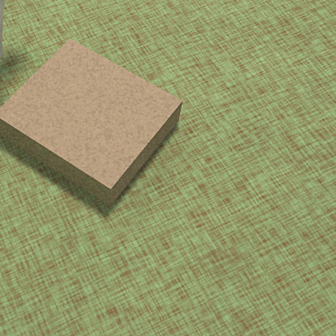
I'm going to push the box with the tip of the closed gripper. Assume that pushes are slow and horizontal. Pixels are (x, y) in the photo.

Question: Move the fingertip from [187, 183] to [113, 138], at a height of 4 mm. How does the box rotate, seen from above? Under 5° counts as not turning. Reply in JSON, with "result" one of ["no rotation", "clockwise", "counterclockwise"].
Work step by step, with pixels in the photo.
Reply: In the photo, it goes mostly left.
The center of mass is at [88, 117]. Projected to the push's height, it's at [88, 123].
The push's line passes through the center of mass.
Pushing left, through the center of mass, slides it with almost no turn.
Answer: {"result": "no rotation"}
